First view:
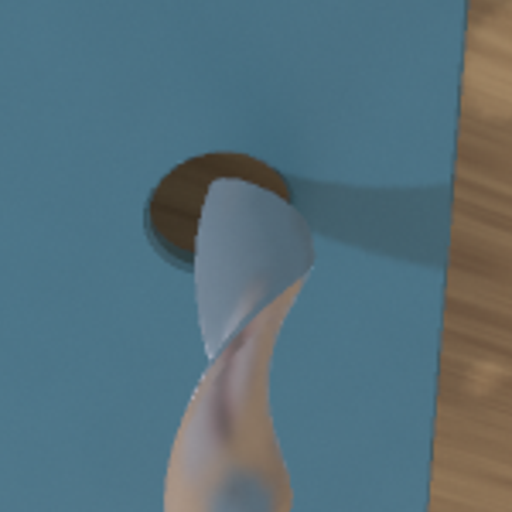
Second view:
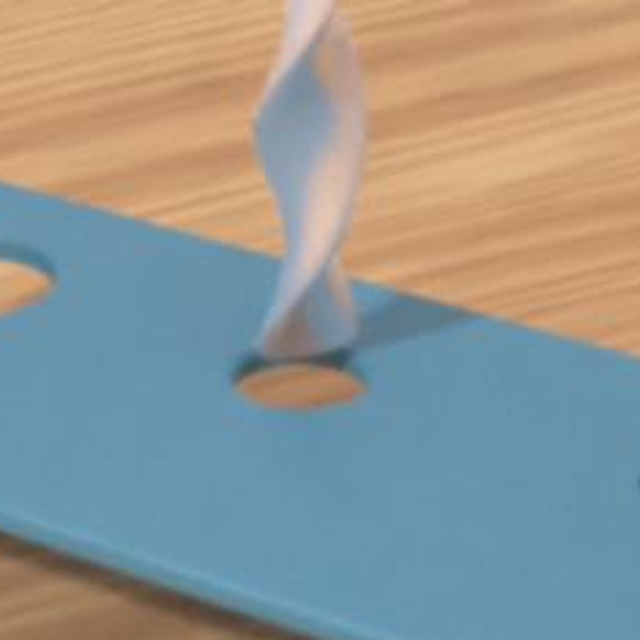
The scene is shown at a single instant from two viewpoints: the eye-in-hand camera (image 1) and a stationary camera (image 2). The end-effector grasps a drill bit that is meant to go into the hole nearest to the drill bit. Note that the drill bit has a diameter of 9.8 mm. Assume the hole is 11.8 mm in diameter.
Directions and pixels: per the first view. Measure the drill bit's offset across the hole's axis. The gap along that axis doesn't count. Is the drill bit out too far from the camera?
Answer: No

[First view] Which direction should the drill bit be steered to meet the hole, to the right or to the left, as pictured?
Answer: It should be steered to the left.

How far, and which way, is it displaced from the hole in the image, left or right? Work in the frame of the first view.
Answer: 3.4 mm right

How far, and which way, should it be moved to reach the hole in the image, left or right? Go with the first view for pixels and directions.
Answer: 3.4 mm left

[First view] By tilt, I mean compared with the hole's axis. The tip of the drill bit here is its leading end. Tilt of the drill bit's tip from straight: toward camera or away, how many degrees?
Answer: Toward, 4.5°

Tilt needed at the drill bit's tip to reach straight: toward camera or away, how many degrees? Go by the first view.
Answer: Away, 4.5°

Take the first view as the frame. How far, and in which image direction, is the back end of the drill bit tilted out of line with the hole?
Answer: 8.8° to the left

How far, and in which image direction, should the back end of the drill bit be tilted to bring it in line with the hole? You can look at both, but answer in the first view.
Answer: 8.8° to the right
